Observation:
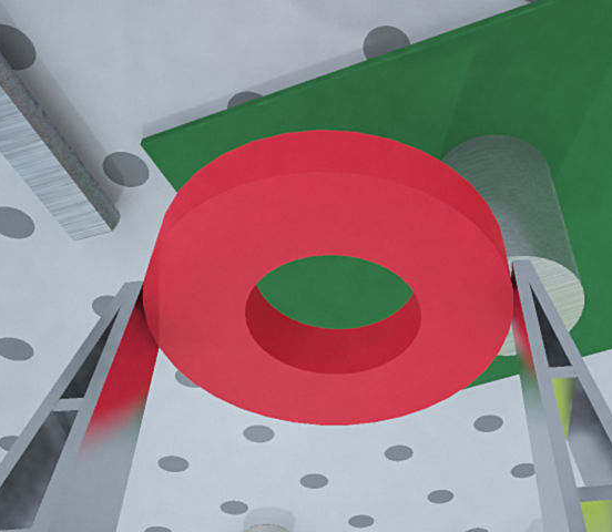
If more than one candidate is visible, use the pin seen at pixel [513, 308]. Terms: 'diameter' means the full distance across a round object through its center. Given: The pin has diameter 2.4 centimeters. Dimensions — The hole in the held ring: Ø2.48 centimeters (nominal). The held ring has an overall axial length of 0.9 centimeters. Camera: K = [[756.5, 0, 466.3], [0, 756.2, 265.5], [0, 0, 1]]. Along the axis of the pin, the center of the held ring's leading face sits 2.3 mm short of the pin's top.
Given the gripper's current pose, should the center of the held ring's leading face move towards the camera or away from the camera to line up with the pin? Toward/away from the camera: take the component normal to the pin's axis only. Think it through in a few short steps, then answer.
Leading end at (337, 274), pin at (513, 308)
Gap along the axis ≈ 2.3 mm
Pushed straight on, it lands at (337, 263)
Its miss has a component of 57.4 px towards the camera
Scale that way ≈ 4.43 px/mm
Offset = 57.4 / 4.43 = 13.0 mm
Answer: away
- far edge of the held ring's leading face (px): (356, 379)
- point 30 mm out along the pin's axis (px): (541, 465)
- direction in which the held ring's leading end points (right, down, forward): [-0.08, -0.68, 0.73]
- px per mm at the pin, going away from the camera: 4.1
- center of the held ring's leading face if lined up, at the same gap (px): (515, 318)
